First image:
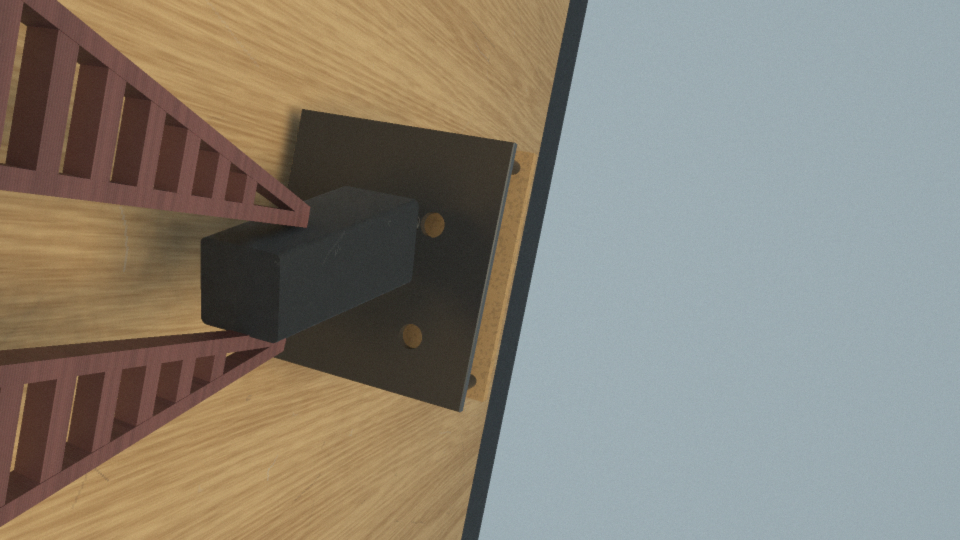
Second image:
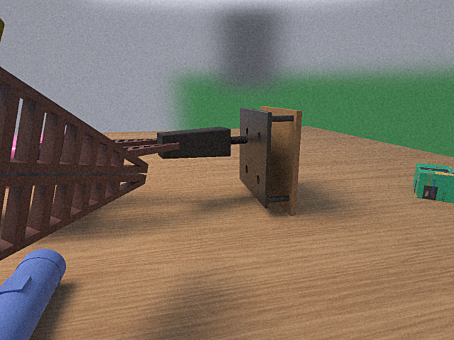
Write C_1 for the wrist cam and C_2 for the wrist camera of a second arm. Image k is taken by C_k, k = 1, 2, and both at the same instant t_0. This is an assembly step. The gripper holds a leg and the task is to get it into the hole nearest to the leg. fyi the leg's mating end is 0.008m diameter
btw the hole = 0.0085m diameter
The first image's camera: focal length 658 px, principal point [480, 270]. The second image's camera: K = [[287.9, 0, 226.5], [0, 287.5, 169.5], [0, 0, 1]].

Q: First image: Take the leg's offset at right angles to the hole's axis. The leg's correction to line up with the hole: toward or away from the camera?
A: Toward
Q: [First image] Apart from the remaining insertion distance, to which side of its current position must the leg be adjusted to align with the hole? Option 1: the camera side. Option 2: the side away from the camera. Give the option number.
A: 1
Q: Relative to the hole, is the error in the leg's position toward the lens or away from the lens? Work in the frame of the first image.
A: Away from the lens
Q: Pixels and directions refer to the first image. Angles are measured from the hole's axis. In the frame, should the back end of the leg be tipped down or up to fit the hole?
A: up
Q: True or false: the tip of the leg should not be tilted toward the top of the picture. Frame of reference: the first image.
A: True
